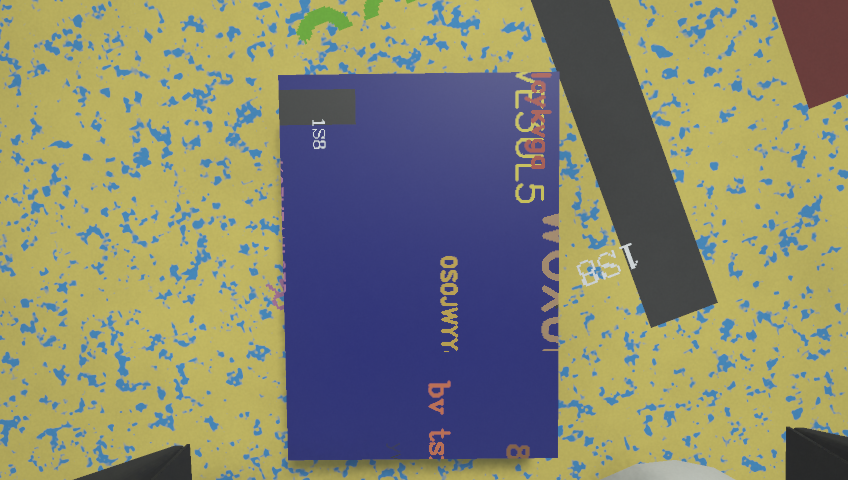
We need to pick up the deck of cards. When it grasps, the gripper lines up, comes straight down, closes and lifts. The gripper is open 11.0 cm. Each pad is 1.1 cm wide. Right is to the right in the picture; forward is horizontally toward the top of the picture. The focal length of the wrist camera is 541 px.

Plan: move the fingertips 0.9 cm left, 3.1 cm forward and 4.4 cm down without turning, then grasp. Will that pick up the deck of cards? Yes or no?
Yes
